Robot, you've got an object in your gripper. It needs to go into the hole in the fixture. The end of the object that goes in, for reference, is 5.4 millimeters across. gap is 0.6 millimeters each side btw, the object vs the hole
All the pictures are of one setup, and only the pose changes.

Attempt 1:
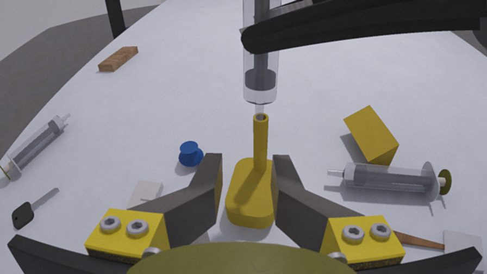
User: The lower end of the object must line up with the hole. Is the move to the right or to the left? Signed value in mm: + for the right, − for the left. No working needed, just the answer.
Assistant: 1

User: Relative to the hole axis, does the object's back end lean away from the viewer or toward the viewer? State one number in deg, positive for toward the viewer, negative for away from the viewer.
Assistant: -4

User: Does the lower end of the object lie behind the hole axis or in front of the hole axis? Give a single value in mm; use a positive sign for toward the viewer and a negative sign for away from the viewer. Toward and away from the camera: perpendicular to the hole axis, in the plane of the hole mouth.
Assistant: 5

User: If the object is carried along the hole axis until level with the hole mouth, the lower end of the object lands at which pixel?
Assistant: (259, 122)

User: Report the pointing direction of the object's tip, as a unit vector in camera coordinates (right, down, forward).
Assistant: [0.01, 0.79, 0.61]

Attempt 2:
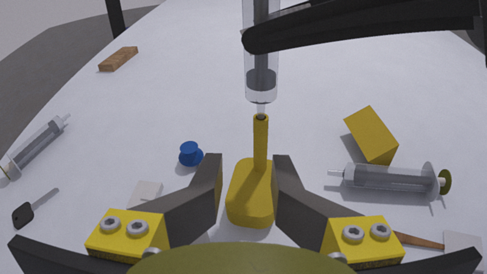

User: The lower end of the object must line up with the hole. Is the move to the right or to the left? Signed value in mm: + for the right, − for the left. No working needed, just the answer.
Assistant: 0

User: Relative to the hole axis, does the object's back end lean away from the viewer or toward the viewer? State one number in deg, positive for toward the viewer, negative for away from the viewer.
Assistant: 0

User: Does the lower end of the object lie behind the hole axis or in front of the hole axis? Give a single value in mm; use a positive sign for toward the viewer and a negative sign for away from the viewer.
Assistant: 0

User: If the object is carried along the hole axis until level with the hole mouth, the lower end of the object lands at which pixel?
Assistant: (260, 117)

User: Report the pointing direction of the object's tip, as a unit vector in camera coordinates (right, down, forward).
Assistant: [0.03, 0.75, 0.66]

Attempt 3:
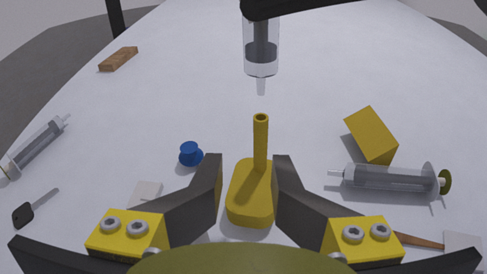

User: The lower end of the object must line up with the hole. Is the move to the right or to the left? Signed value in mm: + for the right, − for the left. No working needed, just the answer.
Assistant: 0

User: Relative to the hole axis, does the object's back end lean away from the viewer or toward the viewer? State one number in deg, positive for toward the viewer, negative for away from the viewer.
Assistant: 0

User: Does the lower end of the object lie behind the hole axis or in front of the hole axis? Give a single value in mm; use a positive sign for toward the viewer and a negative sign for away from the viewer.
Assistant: 1

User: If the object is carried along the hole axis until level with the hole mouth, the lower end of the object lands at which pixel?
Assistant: (260, 117)

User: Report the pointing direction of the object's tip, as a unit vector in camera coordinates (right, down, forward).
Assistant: [0.03, 0.75, 0.66]

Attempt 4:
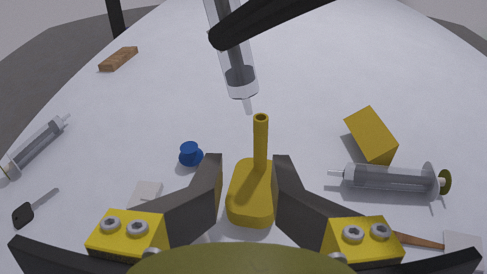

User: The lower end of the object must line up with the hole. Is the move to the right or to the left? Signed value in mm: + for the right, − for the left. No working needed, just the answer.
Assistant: 7

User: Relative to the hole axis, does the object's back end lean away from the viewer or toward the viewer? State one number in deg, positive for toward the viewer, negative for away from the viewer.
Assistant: -4

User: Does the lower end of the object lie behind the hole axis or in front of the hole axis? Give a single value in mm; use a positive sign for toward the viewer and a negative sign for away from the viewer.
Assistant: -3

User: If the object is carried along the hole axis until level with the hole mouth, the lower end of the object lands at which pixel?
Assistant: (249, 114)

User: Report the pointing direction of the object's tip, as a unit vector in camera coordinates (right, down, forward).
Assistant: [0.21, 0.79, 0.58]

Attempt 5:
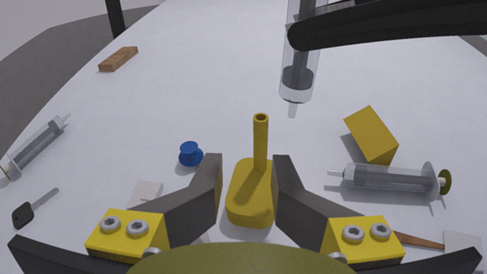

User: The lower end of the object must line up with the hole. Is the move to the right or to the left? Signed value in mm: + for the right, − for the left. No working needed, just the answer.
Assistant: -18

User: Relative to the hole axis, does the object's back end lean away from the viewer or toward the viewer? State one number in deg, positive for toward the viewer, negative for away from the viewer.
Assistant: 0

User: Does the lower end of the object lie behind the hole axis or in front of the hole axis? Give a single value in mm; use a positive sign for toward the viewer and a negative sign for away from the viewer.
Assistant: 4

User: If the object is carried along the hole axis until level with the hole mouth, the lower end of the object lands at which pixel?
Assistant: (290, 122)

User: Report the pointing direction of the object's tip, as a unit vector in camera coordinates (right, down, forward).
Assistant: [-0.02, 0.74, 0.67]

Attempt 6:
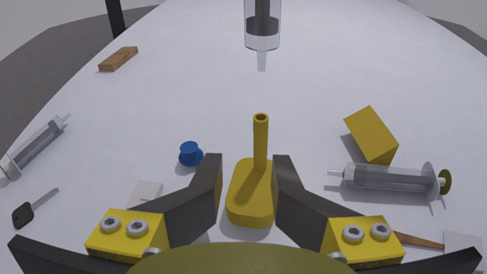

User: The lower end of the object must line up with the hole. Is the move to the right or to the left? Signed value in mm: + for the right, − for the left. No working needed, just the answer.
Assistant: 0

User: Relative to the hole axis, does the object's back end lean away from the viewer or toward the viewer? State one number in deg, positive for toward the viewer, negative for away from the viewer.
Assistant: 1

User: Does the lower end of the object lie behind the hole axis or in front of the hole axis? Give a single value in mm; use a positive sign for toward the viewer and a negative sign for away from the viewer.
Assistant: -3

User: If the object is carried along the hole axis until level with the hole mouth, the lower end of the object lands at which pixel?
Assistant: (261, 114)

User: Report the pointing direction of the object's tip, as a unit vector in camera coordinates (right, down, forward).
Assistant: [0.02, 0.74, 0.67]

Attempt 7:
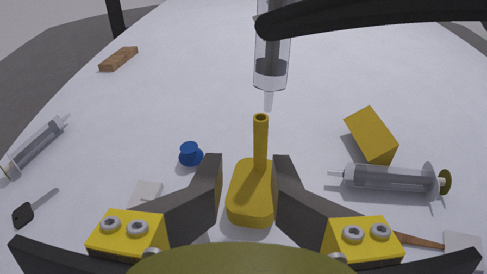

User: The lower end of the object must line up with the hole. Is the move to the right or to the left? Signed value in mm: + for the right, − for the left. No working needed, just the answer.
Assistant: -4

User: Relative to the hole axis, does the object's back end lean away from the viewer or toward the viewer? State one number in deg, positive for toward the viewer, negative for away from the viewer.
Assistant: -11

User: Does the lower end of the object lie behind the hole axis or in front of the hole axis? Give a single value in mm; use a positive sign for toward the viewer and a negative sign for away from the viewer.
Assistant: 7

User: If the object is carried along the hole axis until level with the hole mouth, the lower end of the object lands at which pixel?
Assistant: (267, 124)

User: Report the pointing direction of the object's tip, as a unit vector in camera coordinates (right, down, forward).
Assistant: [-0.04, 0.86, 0.50]

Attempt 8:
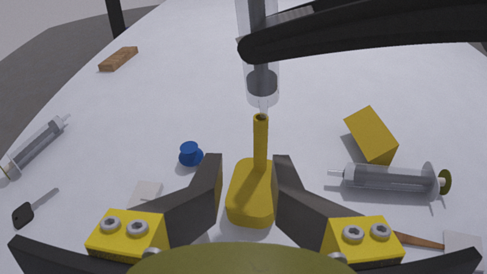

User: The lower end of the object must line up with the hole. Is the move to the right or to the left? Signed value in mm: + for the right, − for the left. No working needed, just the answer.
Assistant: -2

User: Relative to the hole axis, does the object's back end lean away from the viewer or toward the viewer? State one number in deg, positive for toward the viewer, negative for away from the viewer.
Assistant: 10

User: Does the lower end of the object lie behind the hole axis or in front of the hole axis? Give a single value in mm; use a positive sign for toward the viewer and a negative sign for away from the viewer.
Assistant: 1

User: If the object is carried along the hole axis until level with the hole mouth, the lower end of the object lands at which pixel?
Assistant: (263, 117)

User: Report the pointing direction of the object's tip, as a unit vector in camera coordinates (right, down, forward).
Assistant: [0.10, 0.62, 0.78]
